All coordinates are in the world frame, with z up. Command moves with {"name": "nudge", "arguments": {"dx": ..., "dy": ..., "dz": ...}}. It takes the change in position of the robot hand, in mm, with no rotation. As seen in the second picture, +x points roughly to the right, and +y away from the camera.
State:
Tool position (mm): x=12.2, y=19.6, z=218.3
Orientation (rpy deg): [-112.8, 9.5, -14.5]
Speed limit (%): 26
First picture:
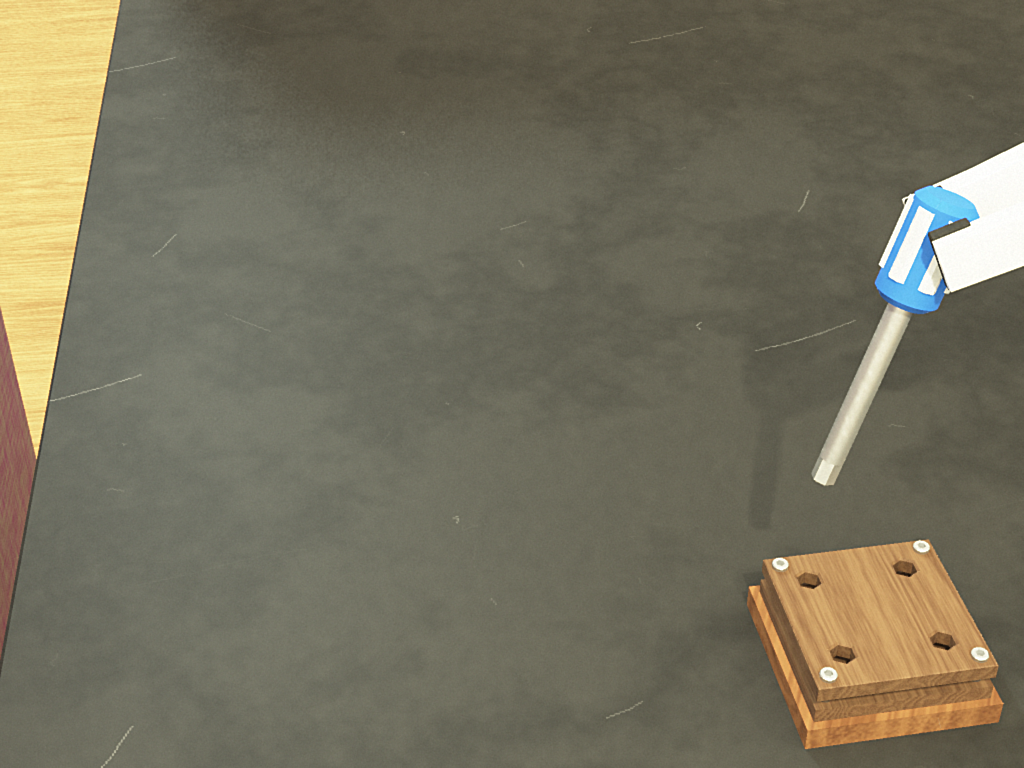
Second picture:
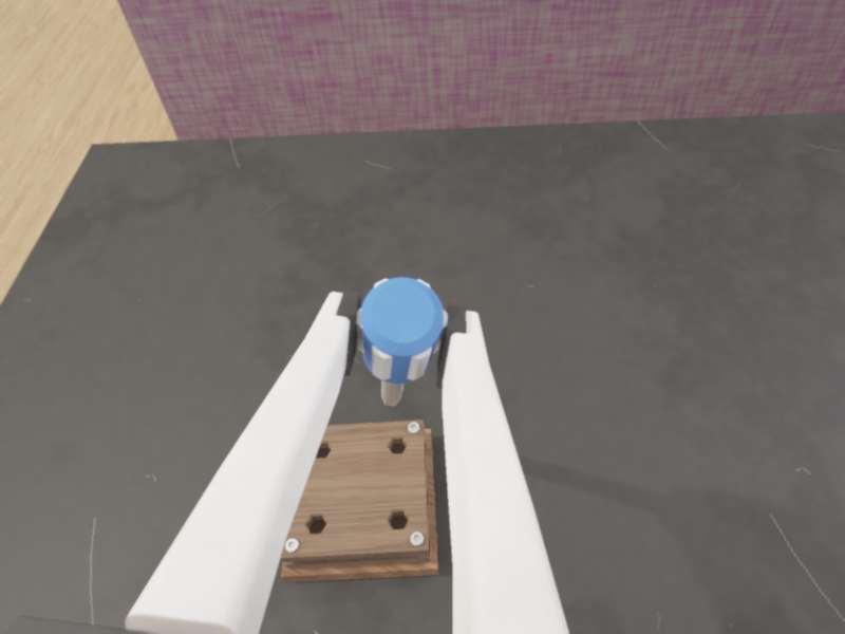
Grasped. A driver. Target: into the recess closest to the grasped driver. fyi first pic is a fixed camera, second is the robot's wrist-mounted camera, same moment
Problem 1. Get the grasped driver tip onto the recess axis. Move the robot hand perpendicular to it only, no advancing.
{"name": "nudge", "arguments": {"dx": -1.3, "dy": 0.3, "dz": 0.0}}

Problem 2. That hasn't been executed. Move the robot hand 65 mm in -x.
{"name": "nudge", "arguments": {"dx": -65.0, "dy": 0.0, "dz": 0.0}}
